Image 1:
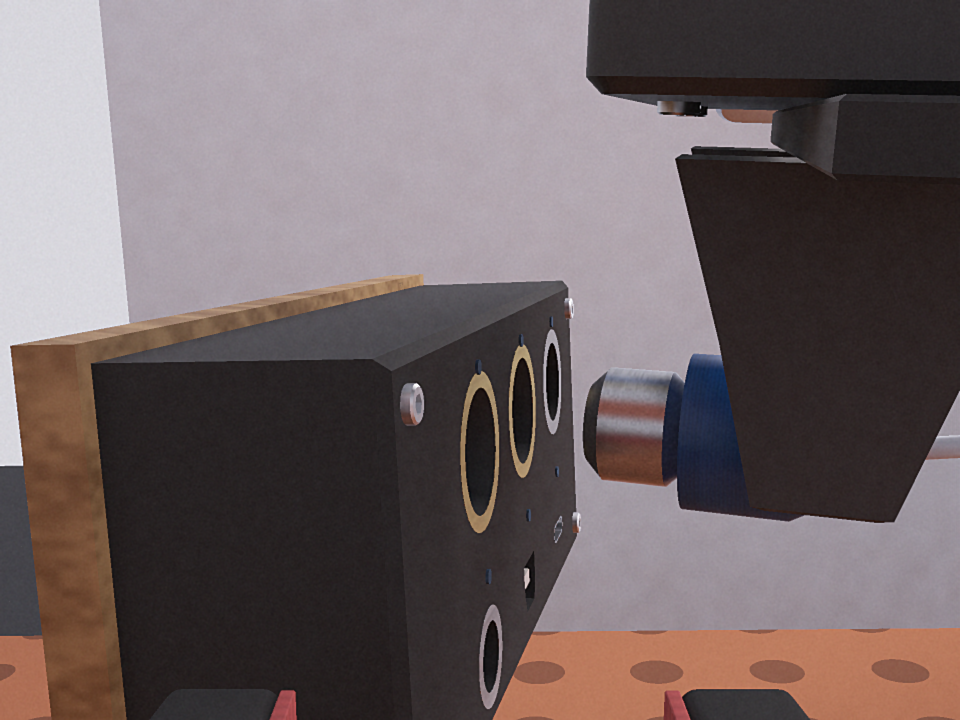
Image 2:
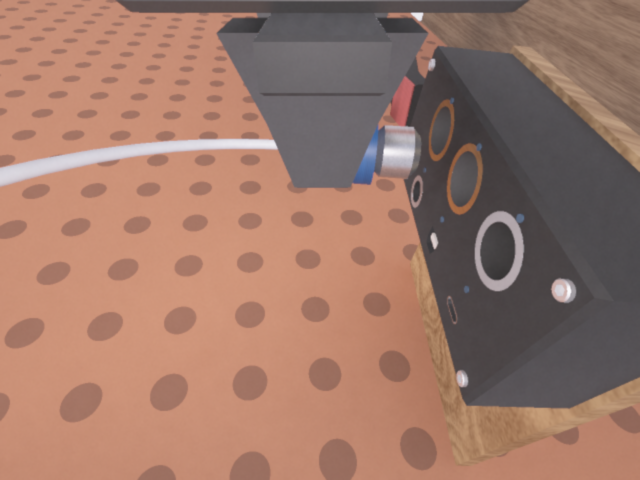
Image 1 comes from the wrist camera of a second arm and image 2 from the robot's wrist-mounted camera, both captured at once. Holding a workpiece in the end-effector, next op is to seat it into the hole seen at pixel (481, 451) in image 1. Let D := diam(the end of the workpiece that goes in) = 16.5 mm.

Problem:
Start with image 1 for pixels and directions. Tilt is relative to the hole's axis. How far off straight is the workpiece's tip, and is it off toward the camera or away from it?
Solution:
4°, away from the camera
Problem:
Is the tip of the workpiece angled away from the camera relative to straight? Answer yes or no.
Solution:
yes
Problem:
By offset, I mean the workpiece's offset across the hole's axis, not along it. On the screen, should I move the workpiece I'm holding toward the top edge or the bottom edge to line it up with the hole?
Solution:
bottom
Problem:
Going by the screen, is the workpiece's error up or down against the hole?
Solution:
The error is up on the screen.
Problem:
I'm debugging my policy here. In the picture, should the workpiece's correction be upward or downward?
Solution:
Downward
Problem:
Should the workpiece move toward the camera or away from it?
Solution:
toward
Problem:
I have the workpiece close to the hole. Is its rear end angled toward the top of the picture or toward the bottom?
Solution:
Bottom
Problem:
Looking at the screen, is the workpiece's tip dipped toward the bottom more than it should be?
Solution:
No
